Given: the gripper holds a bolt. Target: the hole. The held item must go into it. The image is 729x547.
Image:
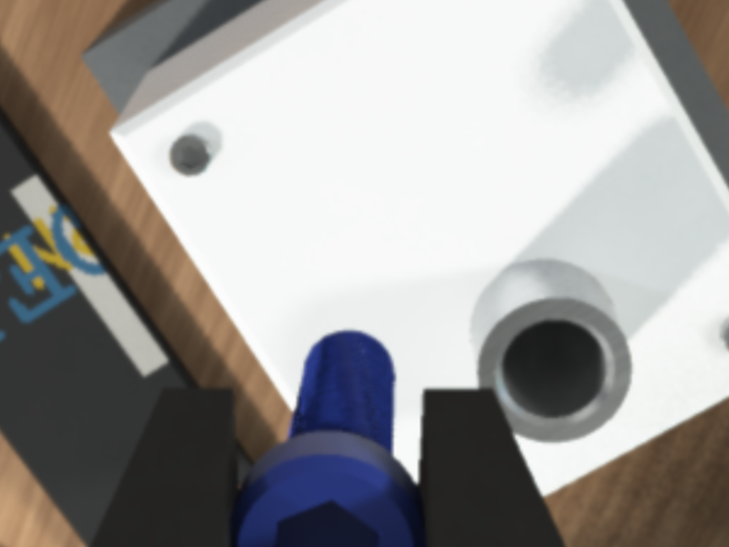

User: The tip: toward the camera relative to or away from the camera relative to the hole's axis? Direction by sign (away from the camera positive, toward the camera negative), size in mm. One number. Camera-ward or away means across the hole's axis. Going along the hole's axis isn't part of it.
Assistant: -4

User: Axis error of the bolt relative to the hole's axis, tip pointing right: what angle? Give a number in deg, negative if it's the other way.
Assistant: 0

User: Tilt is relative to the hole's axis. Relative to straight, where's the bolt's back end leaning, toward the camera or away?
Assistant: It's leaning toward the camera.

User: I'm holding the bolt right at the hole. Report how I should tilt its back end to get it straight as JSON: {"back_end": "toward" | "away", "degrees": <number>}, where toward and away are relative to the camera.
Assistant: {"back_end": "away", "degrees": 6}

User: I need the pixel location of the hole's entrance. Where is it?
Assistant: (554, 371)

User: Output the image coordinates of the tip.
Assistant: (349, 373)

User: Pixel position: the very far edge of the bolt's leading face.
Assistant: (355, 416)

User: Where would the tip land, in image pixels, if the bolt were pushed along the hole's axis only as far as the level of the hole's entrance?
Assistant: (350, 348)

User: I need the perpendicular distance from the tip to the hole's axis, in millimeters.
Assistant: 18 mm
